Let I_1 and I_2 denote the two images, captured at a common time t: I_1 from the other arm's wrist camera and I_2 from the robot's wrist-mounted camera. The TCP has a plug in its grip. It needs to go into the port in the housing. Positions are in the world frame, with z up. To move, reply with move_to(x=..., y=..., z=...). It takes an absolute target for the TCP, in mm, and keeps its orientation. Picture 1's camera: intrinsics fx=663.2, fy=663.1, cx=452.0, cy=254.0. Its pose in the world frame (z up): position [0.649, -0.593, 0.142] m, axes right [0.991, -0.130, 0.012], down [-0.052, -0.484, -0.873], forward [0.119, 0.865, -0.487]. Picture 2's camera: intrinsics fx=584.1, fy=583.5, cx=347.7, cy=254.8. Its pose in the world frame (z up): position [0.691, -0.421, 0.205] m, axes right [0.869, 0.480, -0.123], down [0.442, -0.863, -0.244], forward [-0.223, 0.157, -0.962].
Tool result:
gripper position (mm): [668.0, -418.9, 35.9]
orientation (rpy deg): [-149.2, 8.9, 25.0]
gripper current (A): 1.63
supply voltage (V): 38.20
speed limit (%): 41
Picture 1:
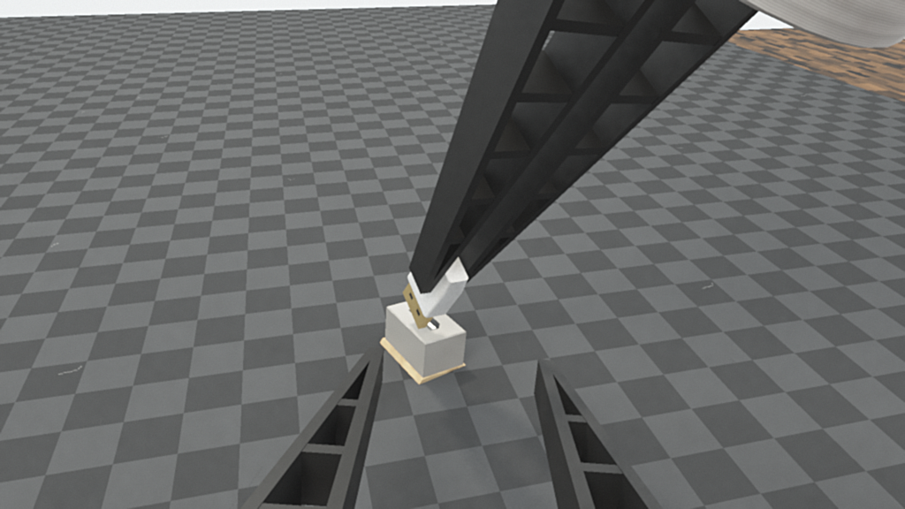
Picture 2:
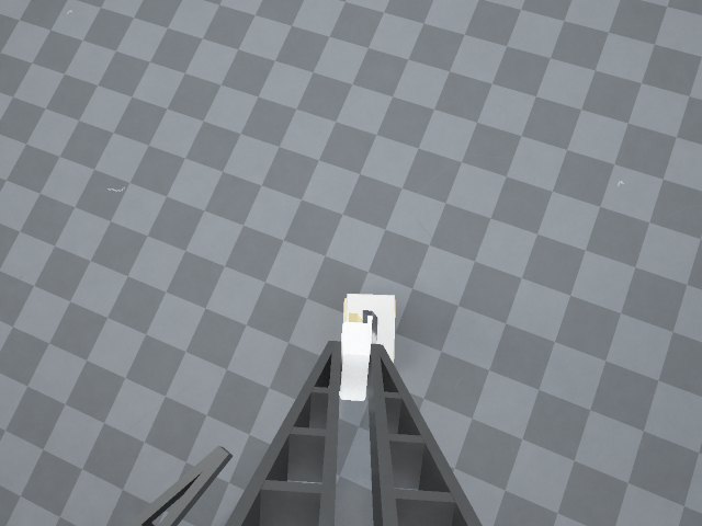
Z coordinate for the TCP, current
35.9
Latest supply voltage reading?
38.20 V
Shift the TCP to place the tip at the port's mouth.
move_to(x=671.4, y=-416.0, z=30.3)
